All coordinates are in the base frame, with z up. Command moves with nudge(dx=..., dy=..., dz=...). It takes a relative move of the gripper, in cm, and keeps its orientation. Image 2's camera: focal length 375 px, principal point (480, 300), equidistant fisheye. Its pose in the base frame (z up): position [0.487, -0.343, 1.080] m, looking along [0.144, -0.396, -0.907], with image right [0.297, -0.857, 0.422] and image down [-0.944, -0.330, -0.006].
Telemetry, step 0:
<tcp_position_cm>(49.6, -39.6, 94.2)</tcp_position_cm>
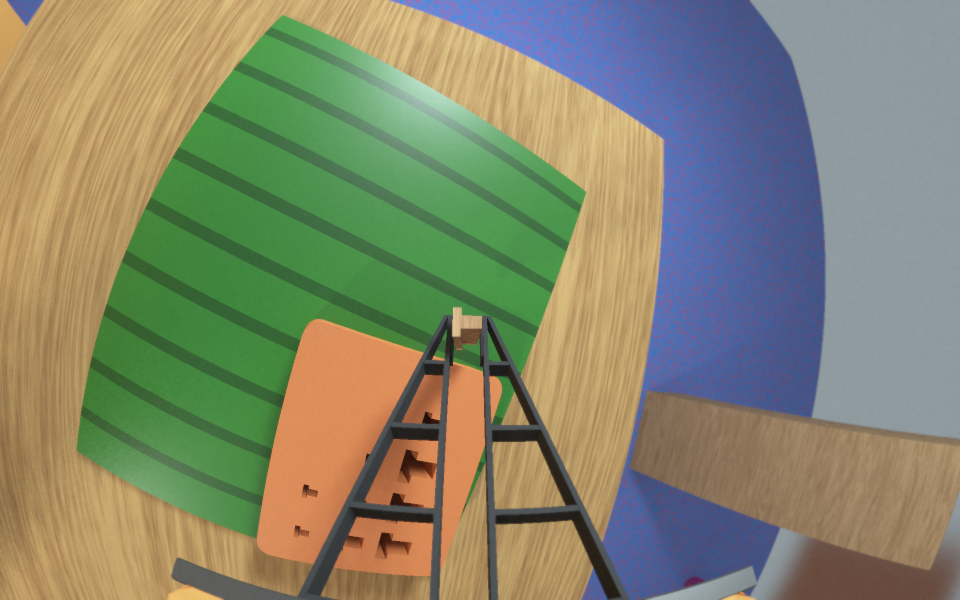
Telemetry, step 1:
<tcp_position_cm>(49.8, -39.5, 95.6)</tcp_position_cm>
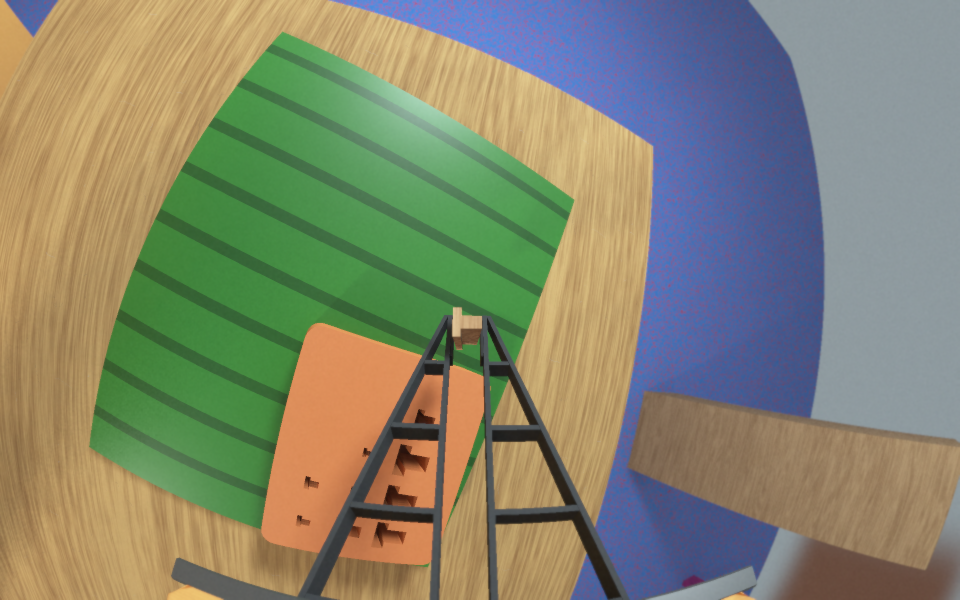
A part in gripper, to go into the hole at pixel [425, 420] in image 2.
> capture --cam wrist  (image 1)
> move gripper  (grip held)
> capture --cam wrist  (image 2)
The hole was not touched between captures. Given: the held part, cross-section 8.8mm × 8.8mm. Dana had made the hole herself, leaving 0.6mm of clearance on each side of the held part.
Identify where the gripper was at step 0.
(49.6, -39.6, 94.2)

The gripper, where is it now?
(49.8, -39.5, 95.6)

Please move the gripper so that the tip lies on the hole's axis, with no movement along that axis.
nudge(dx=-4.4, dy=0.0, dz=0.0)
